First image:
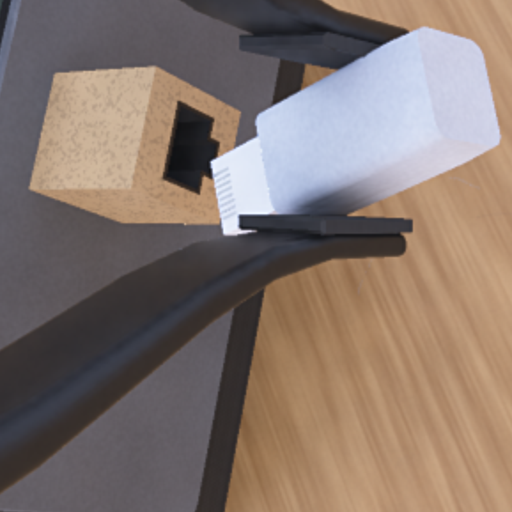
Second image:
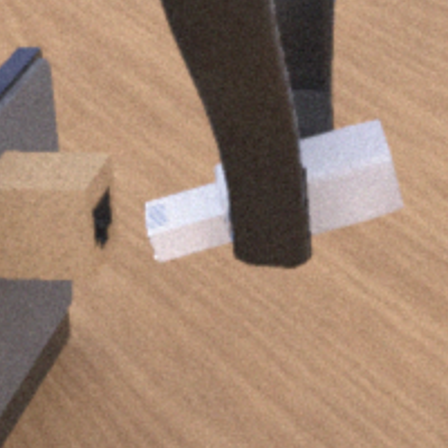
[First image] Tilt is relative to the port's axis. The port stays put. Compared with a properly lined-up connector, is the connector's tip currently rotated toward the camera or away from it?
The tip is rotated 7.4° away from the camera.

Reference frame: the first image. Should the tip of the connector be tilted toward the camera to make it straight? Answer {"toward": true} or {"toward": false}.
{"toward": true}

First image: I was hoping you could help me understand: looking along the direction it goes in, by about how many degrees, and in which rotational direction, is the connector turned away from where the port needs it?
11.7° counterclockwise

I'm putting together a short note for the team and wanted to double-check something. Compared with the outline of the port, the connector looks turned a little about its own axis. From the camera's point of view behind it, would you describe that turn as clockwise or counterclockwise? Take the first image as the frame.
Counterclockwise

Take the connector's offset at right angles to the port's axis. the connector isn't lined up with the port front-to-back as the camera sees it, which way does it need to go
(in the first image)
back, away from the camera

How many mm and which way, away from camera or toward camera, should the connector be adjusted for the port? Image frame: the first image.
3.5 mm away from the camera.

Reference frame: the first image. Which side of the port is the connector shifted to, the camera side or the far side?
The camera side, 3.5 mm.

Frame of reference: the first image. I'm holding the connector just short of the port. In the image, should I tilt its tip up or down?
Up

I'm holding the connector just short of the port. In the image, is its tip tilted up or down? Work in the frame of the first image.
Down

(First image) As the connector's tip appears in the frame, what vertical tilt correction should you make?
Tip tilted up

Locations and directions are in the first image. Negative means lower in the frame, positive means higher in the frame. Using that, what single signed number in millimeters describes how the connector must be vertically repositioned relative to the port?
+8.2 mm

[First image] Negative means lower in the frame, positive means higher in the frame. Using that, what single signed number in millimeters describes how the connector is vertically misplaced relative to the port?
-8.2 mm

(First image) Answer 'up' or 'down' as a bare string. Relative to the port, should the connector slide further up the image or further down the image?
up
